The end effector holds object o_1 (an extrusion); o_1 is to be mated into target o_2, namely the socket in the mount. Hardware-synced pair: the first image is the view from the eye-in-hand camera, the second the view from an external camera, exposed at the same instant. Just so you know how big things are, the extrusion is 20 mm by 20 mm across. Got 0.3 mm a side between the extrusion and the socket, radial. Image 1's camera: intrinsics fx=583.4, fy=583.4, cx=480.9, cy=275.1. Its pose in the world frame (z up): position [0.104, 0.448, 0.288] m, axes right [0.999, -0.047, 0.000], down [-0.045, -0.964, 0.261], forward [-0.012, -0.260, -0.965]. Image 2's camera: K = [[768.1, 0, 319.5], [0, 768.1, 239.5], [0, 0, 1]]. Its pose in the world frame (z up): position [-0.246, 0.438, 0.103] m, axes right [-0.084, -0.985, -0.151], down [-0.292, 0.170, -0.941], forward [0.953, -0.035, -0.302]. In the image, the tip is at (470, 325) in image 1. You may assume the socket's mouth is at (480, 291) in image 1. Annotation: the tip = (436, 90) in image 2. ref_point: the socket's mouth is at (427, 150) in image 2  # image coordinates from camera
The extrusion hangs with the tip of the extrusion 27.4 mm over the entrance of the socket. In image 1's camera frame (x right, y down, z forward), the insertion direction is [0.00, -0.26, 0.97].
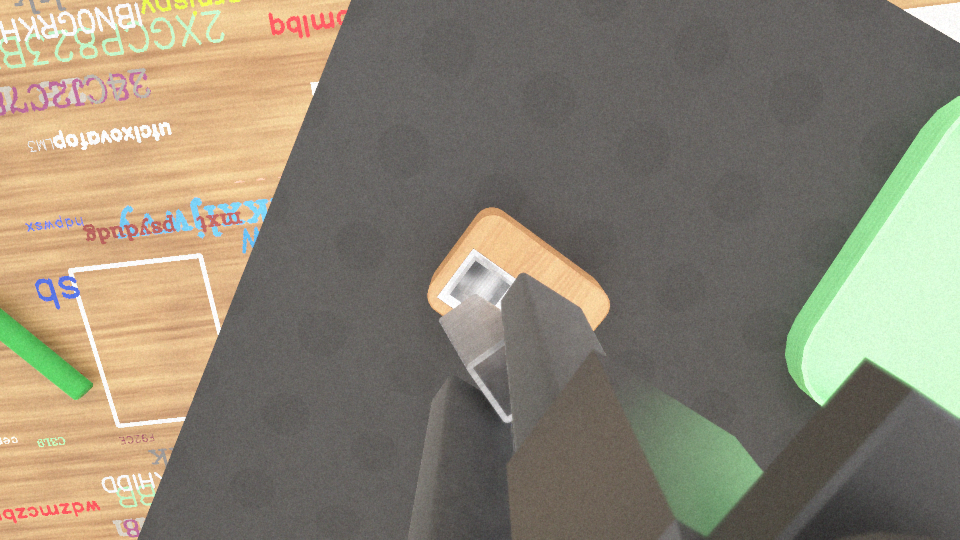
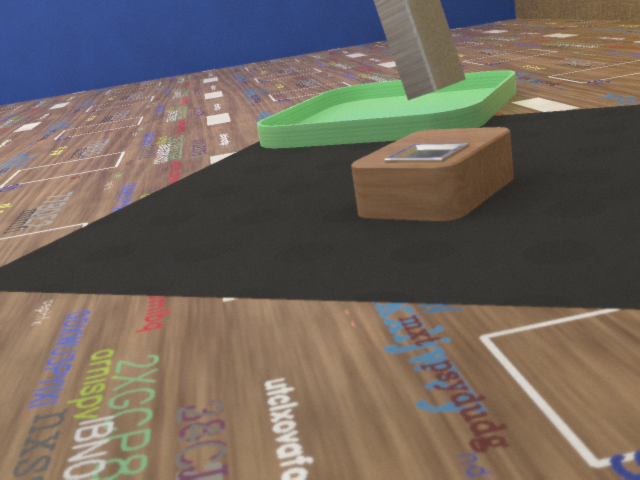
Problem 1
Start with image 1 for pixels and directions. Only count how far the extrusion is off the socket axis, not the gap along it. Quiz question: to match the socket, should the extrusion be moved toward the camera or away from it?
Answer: Toward it
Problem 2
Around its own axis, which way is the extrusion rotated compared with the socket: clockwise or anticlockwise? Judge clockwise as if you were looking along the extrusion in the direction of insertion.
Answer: clockwise
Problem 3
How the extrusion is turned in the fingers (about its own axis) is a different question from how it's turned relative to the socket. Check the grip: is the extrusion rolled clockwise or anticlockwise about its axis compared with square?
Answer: clockwise
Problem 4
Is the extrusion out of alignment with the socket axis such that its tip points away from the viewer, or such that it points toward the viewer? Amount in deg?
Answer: away, 12 degrees
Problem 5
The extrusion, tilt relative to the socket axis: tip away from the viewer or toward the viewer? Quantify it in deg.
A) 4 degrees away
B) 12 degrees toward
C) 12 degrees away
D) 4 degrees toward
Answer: C
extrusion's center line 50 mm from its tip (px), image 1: (490, 346)
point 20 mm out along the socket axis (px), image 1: (480, 304)
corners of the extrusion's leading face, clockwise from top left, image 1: (437, 319), (476, 292), (502, 330), (464, 357)
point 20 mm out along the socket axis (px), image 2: (422, 107)
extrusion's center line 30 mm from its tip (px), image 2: (414, 25)
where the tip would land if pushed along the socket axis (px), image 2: (443, 150)
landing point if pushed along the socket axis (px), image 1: (471, 305)
